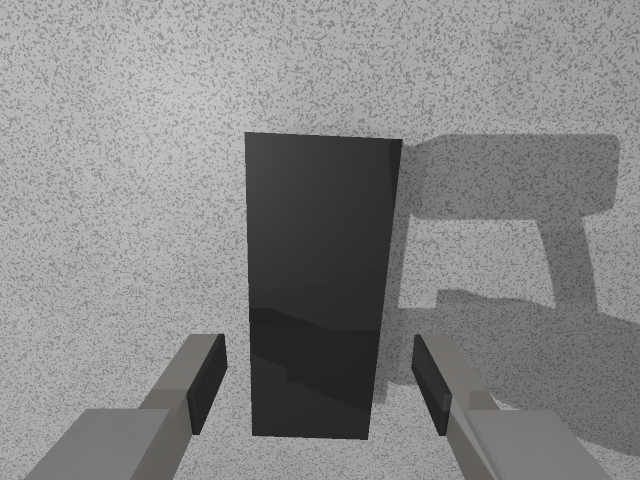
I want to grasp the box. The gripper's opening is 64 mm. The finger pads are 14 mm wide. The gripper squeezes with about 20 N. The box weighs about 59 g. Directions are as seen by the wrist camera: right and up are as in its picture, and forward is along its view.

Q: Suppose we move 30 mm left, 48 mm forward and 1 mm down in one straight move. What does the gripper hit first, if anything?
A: The box

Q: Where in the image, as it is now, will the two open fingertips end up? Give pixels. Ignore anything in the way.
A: [195, 317] and [323, 317]

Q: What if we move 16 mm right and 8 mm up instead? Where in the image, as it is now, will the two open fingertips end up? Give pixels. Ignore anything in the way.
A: [273, 327] and [459, 328]

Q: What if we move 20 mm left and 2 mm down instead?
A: [169, 357] and [355, 358]
